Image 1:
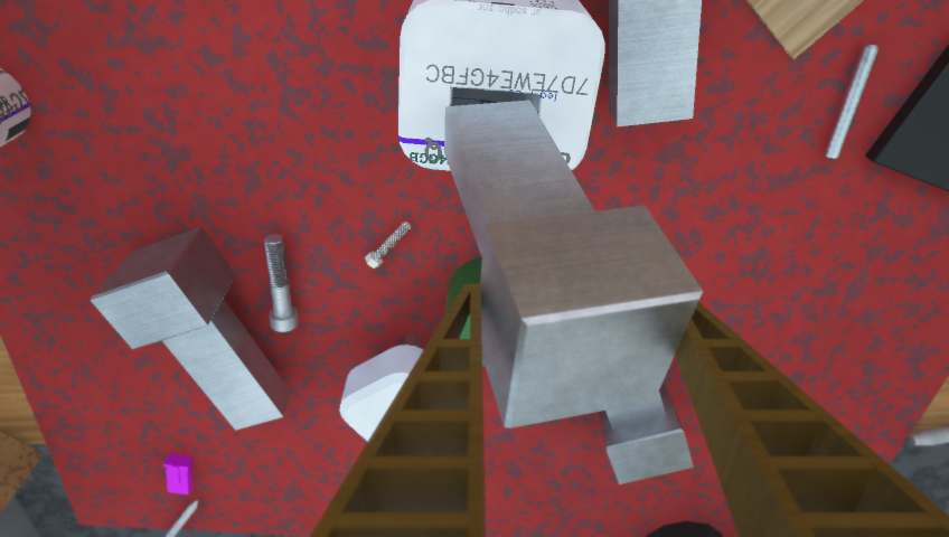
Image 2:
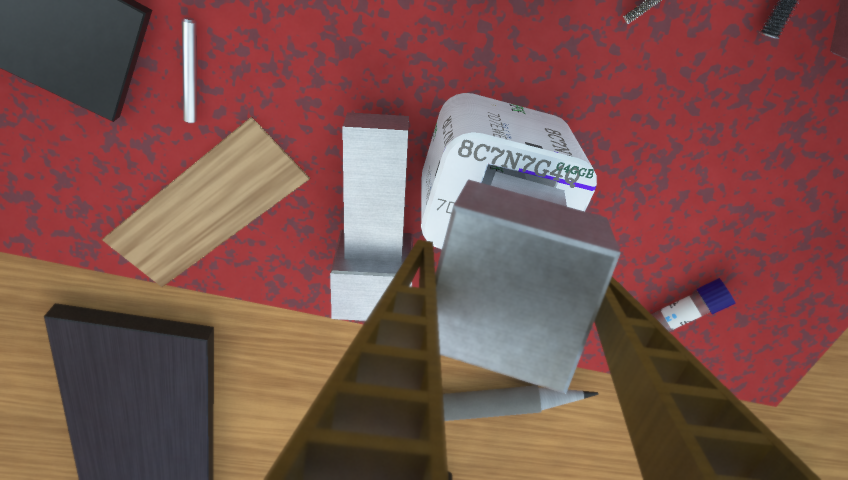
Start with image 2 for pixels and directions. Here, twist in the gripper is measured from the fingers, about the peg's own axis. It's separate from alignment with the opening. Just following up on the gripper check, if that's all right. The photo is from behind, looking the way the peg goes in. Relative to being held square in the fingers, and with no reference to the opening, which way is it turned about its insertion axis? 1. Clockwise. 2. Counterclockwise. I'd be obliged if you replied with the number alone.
1
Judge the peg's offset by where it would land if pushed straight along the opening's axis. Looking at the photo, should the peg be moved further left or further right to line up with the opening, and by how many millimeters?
Further left, 2.2 mm
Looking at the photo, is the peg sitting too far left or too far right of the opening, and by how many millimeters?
Too far right, 2.2 mm
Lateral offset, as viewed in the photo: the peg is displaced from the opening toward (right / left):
Right
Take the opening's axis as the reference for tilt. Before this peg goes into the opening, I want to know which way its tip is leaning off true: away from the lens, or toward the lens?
Away from the lens
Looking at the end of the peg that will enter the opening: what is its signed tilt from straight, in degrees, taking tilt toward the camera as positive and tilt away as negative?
-17°
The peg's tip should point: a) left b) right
a
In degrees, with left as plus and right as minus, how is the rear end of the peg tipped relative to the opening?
+6°
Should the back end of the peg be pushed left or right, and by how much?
Right, 6°
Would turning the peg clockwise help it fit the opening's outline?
Yes.
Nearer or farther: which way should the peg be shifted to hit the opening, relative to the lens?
Nearer
